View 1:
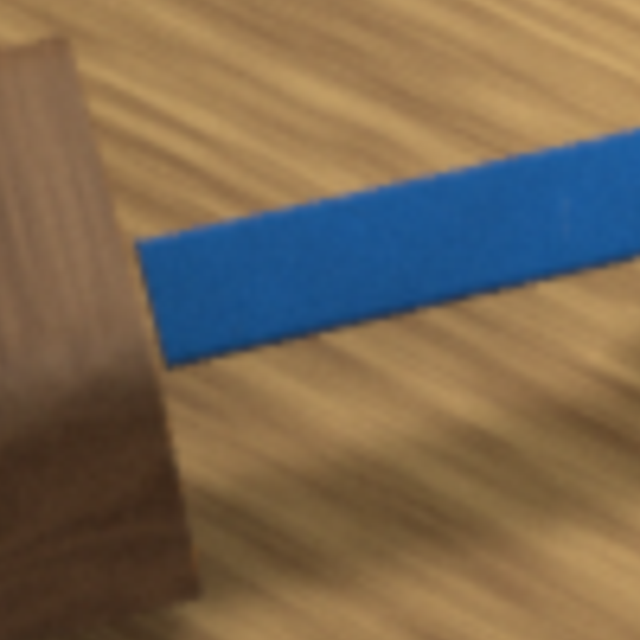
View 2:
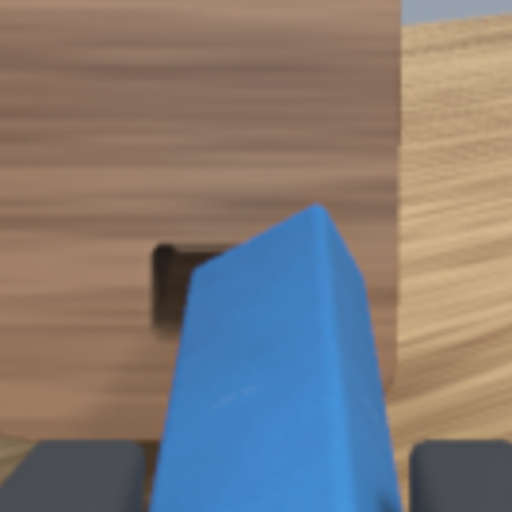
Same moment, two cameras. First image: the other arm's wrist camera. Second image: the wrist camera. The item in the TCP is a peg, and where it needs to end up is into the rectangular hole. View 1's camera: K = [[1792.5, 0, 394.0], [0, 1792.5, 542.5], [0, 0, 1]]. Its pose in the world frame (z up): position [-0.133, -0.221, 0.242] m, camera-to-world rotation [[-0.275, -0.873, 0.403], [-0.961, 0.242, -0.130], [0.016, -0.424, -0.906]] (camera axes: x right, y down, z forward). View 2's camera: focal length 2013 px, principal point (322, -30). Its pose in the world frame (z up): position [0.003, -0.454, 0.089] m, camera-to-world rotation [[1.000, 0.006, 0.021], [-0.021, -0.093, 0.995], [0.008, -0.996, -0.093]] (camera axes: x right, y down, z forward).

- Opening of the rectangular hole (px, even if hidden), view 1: (142, 354)
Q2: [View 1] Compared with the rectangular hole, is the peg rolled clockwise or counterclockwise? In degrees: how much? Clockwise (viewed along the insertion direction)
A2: Counterclockwise, 29°
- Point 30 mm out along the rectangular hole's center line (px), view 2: (221, 367)
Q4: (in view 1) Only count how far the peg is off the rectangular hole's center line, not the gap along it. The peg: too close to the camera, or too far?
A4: Too far
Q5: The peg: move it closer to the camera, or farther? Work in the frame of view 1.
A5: Closer
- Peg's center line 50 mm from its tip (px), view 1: (497, 227)
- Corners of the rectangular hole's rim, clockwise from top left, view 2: (150, 241), (307, 242), (306, 343), (150, 342)
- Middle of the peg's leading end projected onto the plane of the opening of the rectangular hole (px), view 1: (131, 311)
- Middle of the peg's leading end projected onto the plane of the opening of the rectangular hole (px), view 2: (277, 274)
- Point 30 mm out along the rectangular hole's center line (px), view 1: (353, 304)
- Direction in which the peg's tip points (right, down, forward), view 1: [-0.96, 0.24, -0.13]
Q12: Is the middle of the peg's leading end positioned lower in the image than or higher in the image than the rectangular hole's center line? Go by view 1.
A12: Higher
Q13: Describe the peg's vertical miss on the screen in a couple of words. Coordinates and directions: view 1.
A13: Too far up
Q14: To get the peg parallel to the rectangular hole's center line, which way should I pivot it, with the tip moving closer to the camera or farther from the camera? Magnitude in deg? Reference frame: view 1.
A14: 0°
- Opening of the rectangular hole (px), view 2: (229, 292)
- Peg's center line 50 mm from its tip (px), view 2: (276, 417)
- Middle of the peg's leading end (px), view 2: (277, 280)
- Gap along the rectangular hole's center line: 2.7 mm
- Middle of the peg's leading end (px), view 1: (151, 307)
